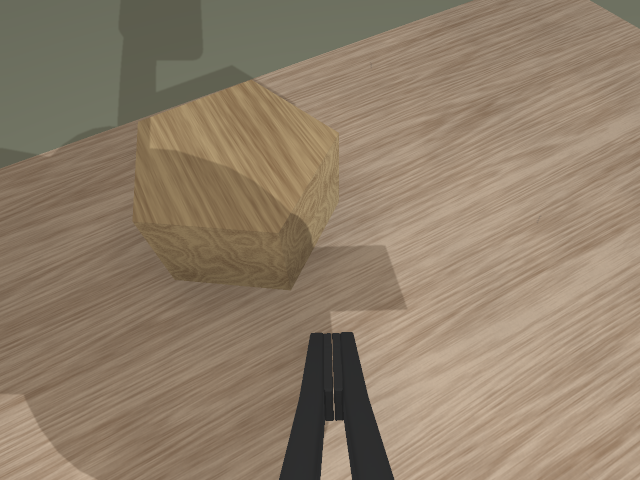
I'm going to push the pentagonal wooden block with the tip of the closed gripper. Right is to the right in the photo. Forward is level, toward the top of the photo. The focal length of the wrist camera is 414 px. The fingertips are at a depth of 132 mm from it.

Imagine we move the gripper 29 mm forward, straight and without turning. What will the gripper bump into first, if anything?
Nothing

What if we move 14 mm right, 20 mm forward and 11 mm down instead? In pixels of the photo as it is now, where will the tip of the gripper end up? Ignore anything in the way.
(369, 302)

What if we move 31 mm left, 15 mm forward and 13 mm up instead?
(233, 288)

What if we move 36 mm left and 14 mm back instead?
(214, 394)
